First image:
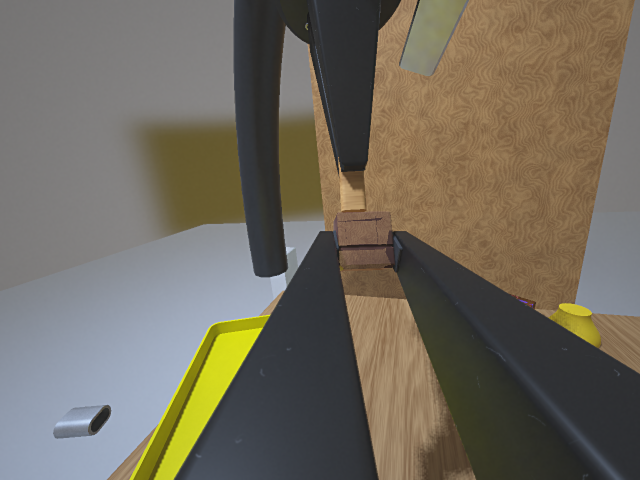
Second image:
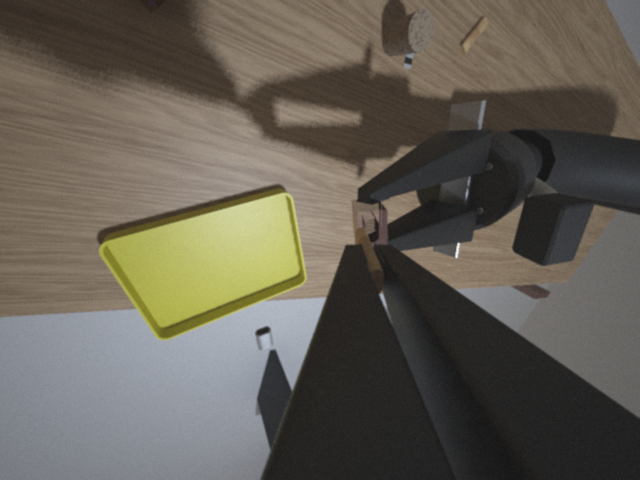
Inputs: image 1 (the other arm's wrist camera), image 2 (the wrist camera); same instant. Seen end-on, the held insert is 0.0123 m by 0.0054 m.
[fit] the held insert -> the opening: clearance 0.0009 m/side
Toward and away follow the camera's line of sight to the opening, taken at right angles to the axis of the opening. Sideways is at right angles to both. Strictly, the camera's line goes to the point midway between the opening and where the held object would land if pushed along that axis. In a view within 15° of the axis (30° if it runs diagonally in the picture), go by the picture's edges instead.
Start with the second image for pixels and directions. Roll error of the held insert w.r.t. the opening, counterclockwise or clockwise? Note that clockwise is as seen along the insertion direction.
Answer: Clockwise
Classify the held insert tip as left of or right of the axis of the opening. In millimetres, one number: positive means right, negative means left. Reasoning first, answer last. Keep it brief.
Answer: Leading end at [360, 238], opening at [372, 230]
Gap along the axis ≈ 4.9 mm
Pushed straight in, it lands at [359, 234]
Its miss has a component of 13.7 px left
Scale that way ≈ 1.88 px/mm
Offset = 13.7 / 1.88 = 7.3 mm
So: -7.3
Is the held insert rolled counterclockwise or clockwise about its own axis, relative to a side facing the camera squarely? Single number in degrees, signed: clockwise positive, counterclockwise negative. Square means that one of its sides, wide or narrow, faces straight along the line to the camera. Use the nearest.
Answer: 21
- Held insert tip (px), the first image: [353, 211]
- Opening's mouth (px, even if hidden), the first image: [360, 216]
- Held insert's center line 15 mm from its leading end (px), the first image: [352, 182]
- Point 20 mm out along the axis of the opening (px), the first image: [357, 175]
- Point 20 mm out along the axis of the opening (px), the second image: [380, 248]
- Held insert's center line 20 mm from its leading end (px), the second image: [366, 256]
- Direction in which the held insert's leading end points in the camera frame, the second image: [0.01, -0.43, 0.90]
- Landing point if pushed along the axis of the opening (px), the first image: [354, 220]
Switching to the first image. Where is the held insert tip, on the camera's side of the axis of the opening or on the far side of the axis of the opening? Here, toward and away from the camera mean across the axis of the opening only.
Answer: Far side
